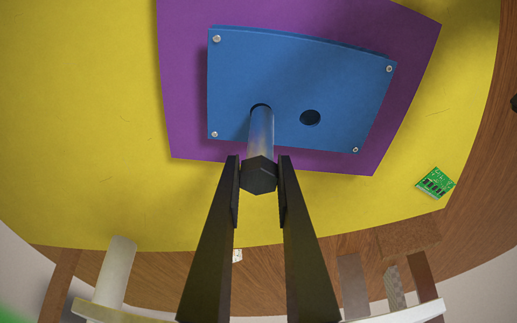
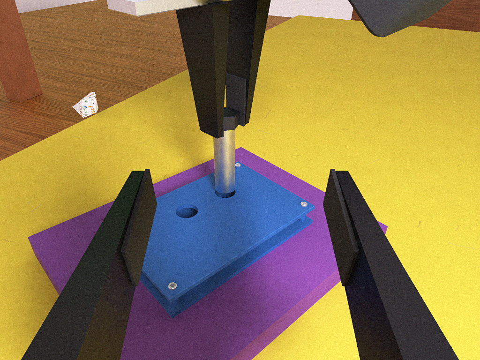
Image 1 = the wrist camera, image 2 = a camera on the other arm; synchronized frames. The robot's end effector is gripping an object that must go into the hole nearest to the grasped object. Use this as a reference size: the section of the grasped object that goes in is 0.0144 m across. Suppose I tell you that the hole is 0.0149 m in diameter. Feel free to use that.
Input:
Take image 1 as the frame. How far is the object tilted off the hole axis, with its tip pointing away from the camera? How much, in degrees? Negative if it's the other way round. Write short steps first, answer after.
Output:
If it were straight, the object would be seen about 32° from end-on
It's seen about 34° from end-on
Its back end leans 34 - 32 = 2° farther from the camera, so its tip points closer to the camera
Answer: -2
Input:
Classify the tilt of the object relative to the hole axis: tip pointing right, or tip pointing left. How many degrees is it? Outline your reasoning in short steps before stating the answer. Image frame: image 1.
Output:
Tip at [262, 115]
50 mm back along its center line: [258, 172]
If it were straight, that would be at [262, 170]
The difference has a component of 3.4 px left
At about 2.06 px/mm, that's 3.4 / 2.06 = 1.7 mm
Its back end leans asin(1.7 / 50) = 2° that way, so its tip points right
Answer: 2° right
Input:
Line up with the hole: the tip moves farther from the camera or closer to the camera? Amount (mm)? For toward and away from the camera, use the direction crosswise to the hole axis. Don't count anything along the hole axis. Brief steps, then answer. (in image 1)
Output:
Image 1: tip at [262, 115], hole at [261, 112]
Image 2: tip at [225, 187], hole at [225, 191]
Let g be the gap along the axis, d the offset away from image 1's camera, and s the offset to the right in image 1
s ≈ 1.0 mm
In image 1 it looks 1.5 mm out along the axis: 0.52 g + 0.86 d - 0.01 s = 1.5
In image 2 it looks 2.7 mm out along the axis: 0.81 g + 0.4 d - 0.42 s = 2.7
Solving: g = 4.3 mm, d = -0.8 mm
Answer: 0.8 mm farther
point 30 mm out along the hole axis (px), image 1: [260, 140]
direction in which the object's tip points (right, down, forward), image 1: [0.05, -0.71, 0.70]
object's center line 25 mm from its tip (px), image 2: [224, 156]
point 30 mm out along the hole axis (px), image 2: [224, 155]
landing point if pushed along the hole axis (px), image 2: [225, 192]
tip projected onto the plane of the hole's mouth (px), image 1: [262, 111]
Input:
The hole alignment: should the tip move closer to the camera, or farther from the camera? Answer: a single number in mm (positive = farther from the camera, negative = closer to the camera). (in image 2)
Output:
1.3
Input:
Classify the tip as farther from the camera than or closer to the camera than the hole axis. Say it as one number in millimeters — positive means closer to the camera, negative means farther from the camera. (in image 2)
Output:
1.3
